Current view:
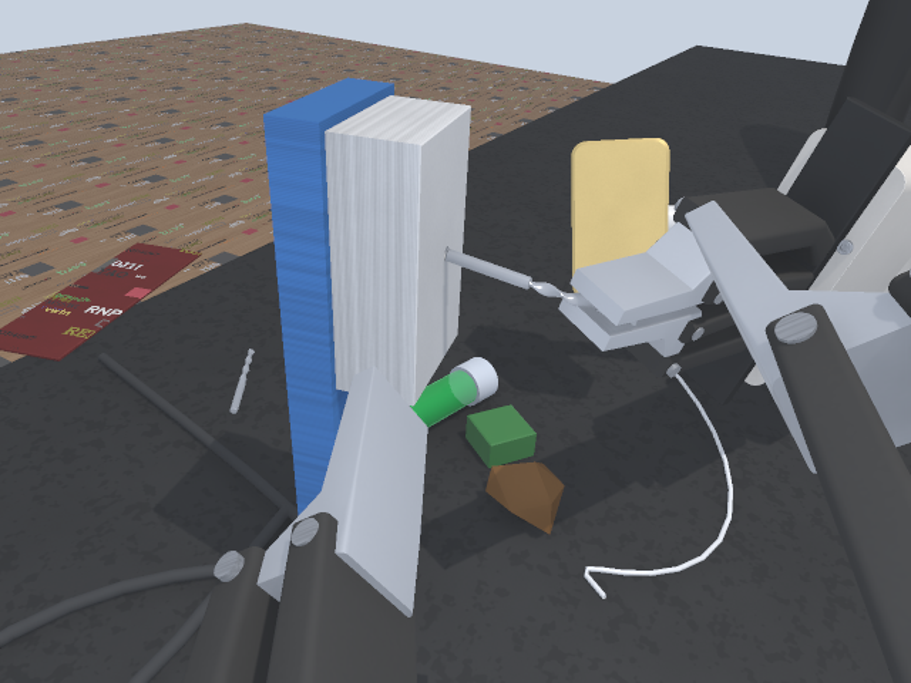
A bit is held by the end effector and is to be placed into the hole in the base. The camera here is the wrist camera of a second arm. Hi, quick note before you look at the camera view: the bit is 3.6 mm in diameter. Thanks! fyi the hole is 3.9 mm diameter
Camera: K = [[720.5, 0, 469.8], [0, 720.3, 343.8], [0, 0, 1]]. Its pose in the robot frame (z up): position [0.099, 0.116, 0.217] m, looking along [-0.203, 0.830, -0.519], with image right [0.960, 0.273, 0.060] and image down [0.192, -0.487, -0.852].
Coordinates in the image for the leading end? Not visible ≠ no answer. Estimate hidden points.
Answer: (447, 254)
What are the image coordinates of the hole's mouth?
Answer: (446, 254)
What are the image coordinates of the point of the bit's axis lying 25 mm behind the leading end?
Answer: (530, 283)
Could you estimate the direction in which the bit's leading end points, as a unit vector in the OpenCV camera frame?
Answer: [-0.92, -0.34, 0.17]
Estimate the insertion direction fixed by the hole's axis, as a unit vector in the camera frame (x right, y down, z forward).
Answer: [-0.96, -0.19, 0.20]
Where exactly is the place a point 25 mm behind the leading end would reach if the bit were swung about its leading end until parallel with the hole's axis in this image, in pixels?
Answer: (534, 269)
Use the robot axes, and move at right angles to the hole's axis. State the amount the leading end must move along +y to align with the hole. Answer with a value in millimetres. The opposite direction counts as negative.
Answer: 0.7
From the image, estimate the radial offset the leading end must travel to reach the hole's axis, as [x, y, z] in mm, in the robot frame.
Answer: [0.0, 0.7, -0.2]
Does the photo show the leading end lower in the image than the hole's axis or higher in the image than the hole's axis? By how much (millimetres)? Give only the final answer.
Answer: 0.1 mm lower
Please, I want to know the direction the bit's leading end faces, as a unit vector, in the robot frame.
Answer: [-0.99, 0.05, 0.15]
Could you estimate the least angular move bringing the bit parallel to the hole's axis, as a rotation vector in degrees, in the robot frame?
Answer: [0, -9, 3]
